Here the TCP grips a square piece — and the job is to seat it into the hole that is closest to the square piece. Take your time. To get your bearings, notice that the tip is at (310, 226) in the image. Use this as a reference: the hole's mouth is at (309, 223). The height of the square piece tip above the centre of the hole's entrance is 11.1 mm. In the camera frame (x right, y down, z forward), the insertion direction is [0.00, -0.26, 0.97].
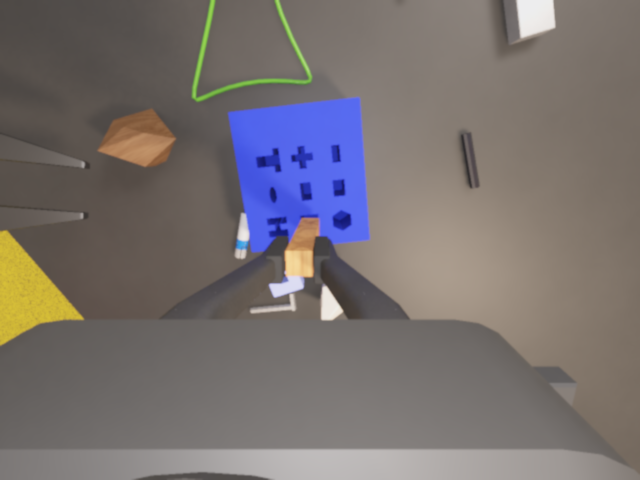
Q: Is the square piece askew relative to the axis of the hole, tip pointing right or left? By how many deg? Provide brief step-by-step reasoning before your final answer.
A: Tip at (310, 226)
50 mm back along its center line: (305, 244)
If it were straight, that would be at (308, 244)
The difference has a component of 3.2 px left
At about 1.61 px/mm, that's 3.2 / 1.61 = 2.0 mm
Its rear end leans asin(2.0 / 50) = 2° that way, so its tip points right
Answer: Right, 2 degrees
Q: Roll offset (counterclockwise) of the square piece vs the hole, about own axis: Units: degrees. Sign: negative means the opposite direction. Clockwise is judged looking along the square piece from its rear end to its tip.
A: -6
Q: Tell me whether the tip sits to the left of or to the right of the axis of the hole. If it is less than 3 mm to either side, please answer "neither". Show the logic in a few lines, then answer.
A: Tip at (310, 226), hole at (309, 223)
Gap along the axis ≈ 11.1 mm
Pushed straight in, it lands at (311, 223)
Its miss has a component of 1.3 px right
Scale that way ≈ 1.25 px/mm
Offset = 1.3 / 1.25 = 1.0 mm
Answer: neither
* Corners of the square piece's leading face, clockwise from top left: (301, 218), (319, 218), (319, 235), (302, 235)
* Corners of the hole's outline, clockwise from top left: (300, 216), (317, 214), (319, 231), (302, 233)
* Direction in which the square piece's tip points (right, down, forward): [0.04, -0.25, 0.97]
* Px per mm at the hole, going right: 1.2
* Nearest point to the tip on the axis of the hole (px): (309, 226)
